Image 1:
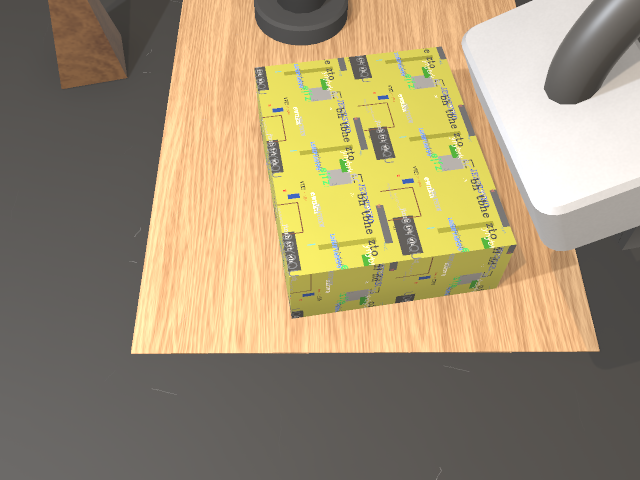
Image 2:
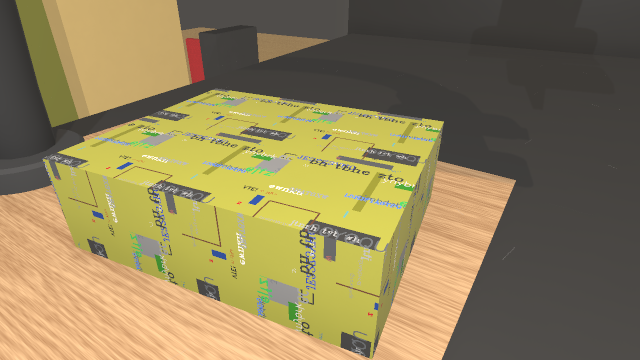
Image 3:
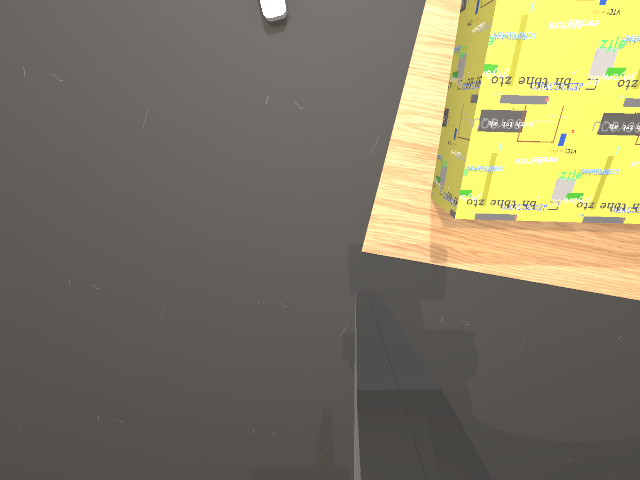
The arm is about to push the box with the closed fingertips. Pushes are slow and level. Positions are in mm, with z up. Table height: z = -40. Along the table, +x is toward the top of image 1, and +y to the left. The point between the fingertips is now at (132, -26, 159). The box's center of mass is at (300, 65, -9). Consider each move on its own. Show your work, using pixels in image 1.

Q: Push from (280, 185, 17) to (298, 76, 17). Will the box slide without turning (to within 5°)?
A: Center of mass: (371, 174)
Path: (207, 173) to (358, 153)
The line of the push goes through the center of mass.
That leaves almost no lever to turn it.
Answer: Yes

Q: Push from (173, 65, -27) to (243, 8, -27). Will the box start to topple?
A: Center of mass: (371, 174)
Path: (376, 337) to (449, 250)
The push is 13 mm up, and the edge of the base is 99 mm past the center of mass.
Tipping takes table friction over about 7.6, and most tables have less.
Answer: No

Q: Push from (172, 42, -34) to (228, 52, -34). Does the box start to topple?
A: Center of mass: (371, 174)
Path: (408, 342) to (390, 272)
The push is 6 mm up, and the edge of the base is 96 mm past the center of mass.
Tipping takes table friction over about 16.0, and most tables have less.
Answer: No

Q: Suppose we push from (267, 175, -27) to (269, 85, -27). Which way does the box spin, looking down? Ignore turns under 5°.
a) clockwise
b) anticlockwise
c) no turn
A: Center of mass: (371, 174)
Path: (226, 222) to (345, 220)
Looking along the push, its line passes 31 mm right of the center of mass.
Pushing on the right turns it counterclockwise.
Answer: b

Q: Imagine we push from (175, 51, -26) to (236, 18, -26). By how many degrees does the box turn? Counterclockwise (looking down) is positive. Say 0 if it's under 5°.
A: Center of mass: (371, 174)
Path: (397, 333) to (436, 256)
Looking along the push, its line passes 71 mm right of the center of mass.
Pushing on the right turns it counterclockwise.
Answer: 13

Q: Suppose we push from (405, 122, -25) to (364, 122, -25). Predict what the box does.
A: Center of mass: (371, 174)
Path: (299, 89) to (298, 124)
Looking along the push, its line passes 57 mm right of the center of mass.
Pushing on the right turns it counterclockwise.
Answer: It slides, and turns counterclockwise by about 10° (seen from above).

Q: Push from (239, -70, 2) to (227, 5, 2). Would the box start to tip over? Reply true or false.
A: Center of mass: (371, 174)
Path: (566, 233) to (462, 248)
The push is 42 mm up, and the edge of the base is 89 mm past the center of mass.
Tipping takes table friction over about 2.1, and most tables have less.
Answer: false

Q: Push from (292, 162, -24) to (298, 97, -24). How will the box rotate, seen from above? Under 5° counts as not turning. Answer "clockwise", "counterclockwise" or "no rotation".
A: Center of mass: (371, 174)
Path: (245, 193) to (328, 187)
The line of the push goes through the center of mass.
That leaves almost no lever to turn it.
Answer: no rotation
